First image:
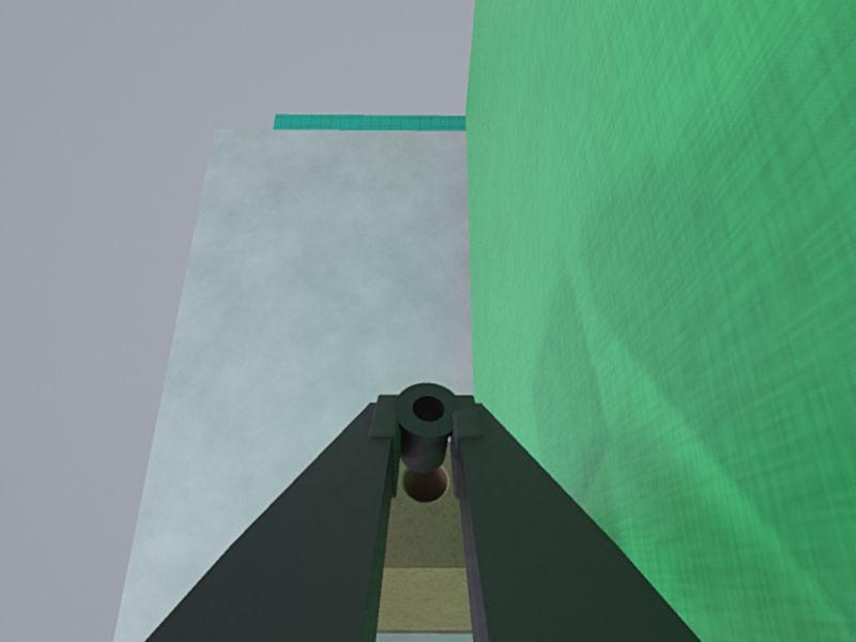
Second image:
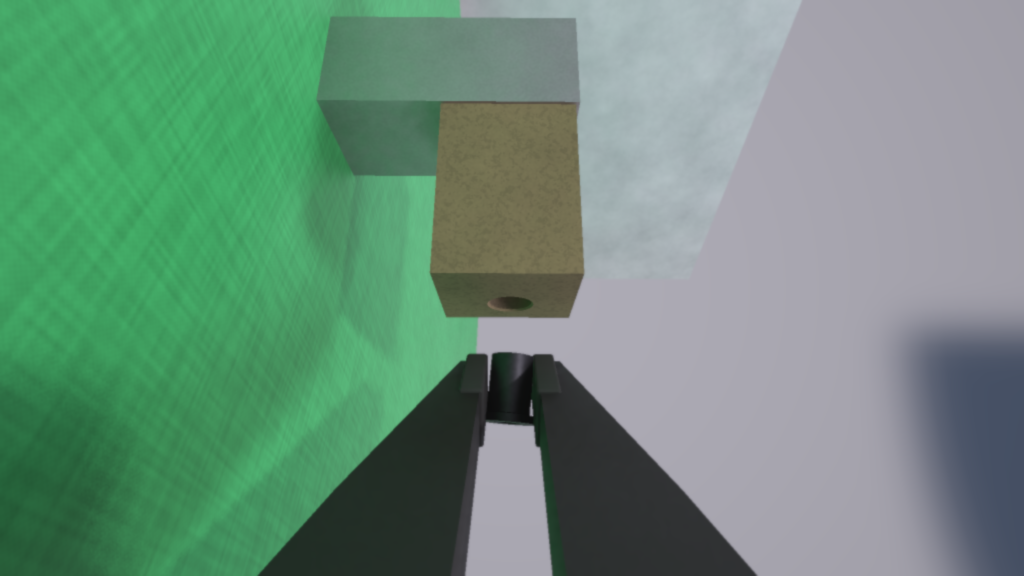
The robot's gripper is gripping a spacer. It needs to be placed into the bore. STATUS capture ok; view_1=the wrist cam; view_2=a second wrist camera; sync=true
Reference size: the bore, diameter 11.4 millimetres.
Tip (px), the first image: (422, 452)
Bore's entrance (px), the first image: (425, 480)
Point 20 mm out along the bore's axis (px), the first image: (425, 439)
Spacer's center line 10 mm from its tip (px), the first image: (425, 427)
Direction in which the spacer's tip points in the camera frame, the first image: [-0.08, 0.72, 0.69]
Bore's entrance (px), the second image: (510, 304)
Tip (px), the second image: (512, 356)
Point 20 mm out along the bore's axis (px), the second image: (509, 377)
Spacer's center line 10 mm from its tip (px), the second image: (509, 394)
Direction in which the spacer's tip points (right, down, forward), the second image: [0.08, -0.95, 0.30]
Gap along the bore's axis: 14.4 mm
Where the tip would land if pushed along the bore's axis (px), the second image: (513, 304)
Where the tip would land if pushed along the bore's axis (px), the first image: (422, 481)
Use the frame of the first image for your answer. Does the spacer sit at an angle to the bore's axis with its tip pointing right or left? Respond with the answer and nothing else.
Left
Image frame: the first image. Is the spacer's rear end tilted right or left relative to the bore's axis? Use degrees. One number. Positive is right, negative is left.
4
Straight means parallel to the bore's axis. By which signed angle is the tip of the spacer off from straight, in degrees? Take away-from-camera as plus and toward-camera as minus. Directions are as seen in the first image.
-3°
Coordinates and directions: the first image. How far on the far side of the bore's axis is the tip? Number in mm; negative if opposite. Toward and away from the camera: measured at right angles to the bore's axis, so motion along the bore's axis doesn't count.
-0.2
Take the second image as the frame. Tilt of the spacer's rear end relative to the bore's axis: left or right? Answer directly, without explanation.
Left
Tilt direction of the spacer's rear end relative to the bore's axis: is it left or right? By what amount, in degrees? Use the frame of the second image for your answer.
4° left
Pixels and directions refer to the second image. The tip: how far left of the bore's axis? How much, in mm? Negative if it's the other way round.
-0.7
